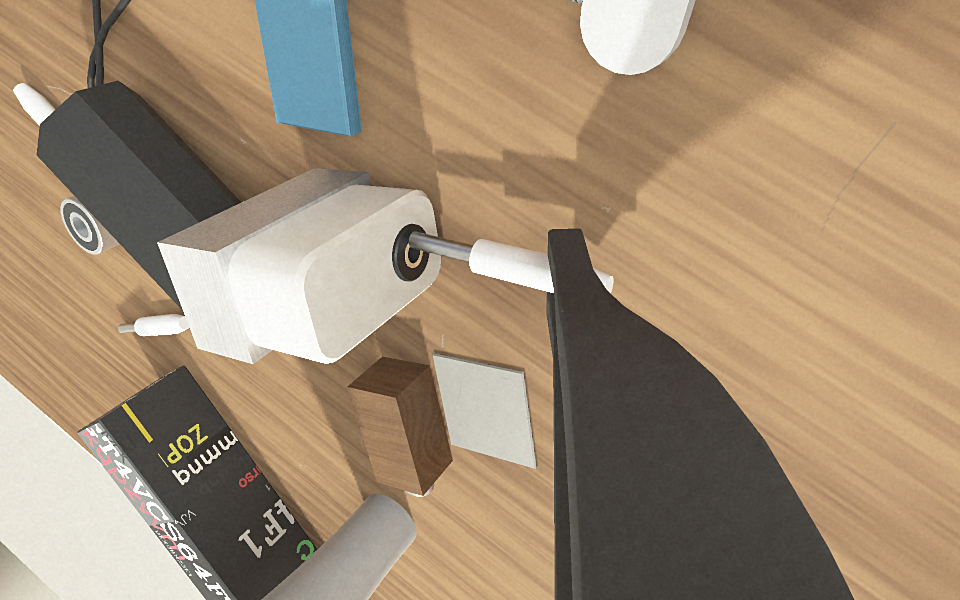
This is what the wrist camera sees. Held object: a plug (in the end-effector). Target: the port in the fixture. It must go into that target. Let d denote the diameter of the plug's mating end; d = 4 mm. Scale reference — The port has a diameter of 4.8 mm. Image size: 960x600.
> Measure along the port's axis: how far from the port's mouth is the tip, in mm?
0 mm
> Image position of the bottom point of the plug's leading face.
[410, 245]
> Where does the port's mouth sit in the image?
[413, 253]
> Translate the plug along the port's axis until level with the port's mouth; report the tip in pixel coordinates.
[410, 239]
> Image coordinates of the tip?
[411, 239]
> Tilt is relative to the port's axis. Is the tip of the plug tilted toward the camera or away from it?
toward
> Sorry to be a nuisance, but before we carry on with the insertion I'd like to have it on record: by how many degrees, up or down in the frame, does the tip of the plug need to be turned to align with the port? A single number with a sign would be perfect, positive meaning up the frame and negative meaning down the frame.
-5.3°
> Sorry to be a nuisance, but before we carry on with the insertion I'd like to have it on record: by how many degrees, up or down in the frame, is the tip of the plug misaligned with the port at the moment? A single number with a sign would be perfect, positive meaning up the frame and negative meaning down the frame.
+5.3°
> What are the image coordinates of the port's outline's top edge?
[415, 243]
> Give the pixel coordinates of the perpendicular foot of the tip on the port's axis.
[414, 253]
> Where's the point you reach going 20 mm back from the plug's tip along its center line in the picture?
[486, 257]
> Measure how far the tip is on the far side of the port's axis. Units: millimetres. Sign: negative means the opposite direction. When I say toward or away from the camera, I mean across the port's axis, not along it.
-2
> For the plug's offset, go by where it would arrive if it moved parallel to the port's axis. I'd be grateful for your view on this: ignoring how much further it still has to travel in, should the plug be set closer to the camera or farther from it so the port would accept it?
farther
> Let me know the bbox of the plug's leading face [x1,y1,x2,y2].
[408, 233, 415, 245]
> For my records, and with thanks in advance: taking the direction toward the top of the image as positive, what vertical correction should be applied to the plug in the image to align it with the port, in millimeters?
-3 mm
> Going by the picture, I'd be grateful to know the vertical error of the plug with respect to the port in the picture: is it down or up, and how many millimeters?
Up, 3 mm
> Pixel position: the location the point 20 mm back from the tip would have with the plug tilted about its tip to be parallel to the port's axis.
[485, 248]
